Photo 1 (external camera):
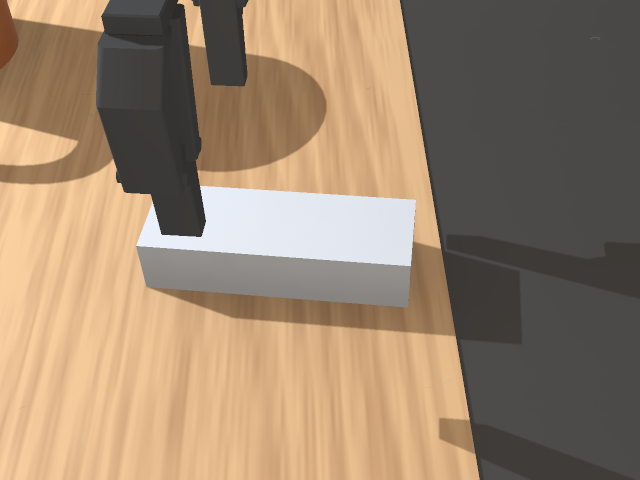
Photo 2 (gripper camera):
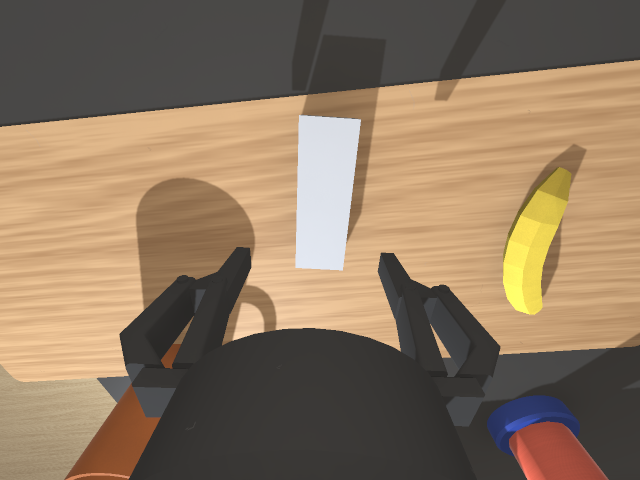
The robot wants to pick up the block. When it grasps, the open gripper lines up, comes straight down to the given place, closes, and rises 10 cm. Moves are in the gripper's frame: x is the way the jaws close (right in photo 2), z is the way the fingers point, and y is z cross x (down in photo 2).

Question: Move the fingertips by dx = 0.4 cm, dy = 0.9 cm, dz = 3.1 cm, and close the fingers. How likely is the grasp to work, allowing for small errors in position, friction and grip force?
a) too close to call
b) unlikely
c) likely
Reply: a
